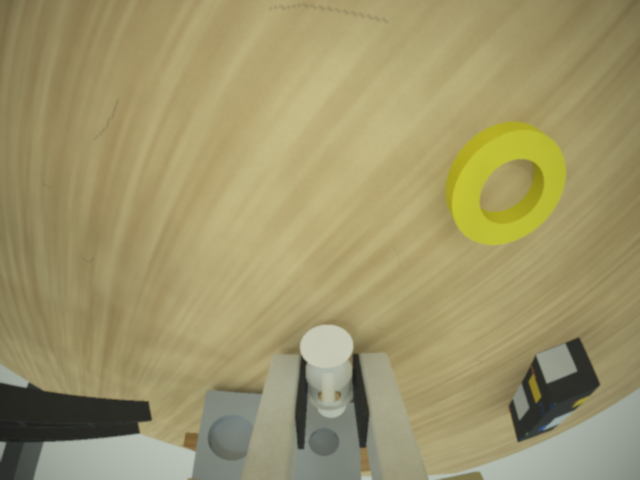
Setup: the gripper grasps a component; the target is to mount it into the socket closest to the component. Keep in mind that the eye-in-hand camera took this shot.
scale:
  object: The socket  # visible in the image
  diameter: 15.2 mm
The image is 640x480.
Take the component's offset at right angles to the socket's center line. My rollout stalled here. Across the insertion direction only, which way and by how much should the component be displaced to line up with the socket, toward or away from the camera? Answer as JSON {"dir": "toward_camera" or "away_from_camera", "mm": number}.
{"dir": "toward_camera", "mm": 13.3}
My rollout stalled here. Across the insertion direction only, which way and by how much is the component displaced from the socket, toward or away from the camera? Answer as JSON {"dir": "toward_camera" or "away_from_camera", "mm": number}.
{"dir": "away_from_camera", "mm": 13.3}
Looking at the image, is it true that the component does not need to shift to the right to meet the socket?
Yes
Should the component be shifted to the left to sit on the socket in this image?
Yes
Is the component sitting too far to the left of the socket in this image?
No
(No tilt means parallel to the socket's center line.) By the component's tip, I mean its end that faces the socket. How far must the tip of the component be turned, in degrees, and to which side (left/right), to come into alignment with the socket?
3 degrees, left
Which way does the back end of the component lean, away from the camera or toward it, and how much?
Away from the camera, 3 degrees.
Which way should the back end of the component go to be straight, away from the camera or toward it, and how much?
Toward the camera, 3 degrees.
